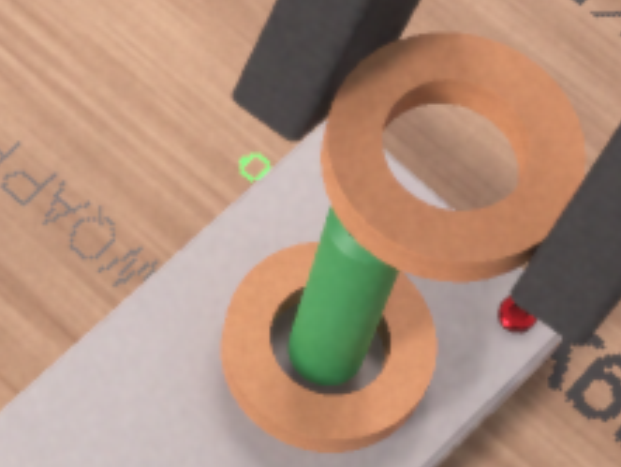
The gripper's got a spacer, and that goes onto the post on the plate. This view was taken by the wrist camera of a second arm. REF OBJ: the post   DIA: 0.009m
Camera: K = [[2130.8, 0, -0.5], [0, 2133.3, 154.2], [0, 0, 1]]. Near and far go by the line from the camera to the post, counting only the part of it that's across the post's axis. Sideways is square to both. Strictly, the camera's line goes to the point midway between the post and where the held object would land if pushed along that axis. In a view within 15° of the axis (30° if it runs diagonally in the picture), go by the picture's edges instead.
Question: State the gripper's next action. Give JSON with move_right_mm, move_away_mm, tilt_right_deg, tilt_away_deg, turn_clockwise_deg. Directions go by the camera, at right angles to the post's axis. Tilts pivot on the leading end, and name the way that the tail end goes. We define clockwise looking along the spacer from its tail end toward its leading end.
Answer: {"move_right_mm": -5.0, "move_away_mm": -2.9, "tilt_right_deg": 0, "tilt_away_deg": 0, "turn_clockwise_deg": 0}
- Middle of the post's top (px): (372, 218)
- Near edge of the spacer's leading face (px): (406, 273)
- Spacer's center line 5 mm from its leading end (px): (455, 144)
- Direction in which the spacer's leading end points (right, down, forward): [0.01, 0.44, 0.90]
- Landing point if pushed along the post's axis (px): (428, 212)
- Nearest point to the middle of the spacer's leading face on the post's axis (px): (388, 173)
